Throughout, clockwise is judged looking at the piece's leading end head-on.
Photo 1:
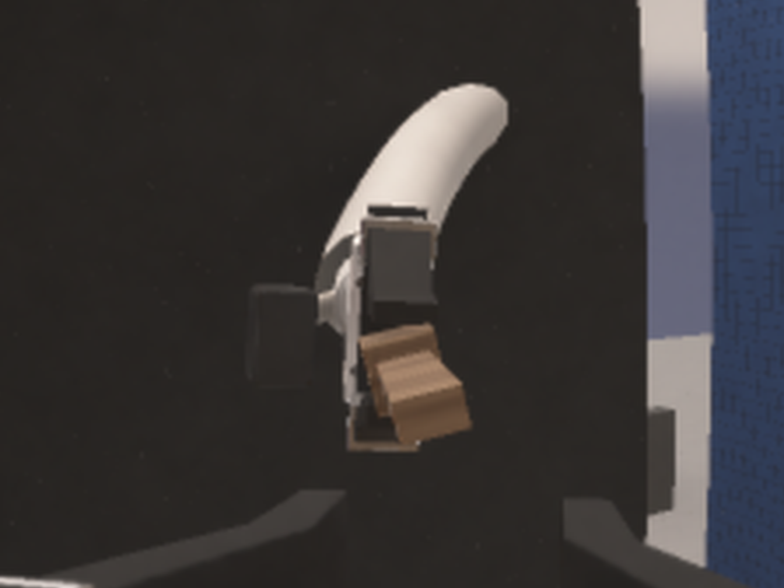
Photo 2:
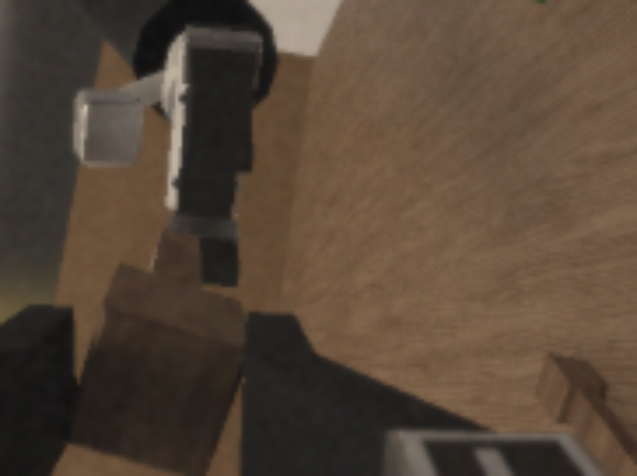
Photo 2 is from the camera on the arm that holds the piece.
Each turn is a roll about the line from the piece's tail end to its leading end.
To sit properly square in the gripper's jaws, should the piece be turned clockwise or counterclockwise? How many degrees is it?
clockwise, 17°
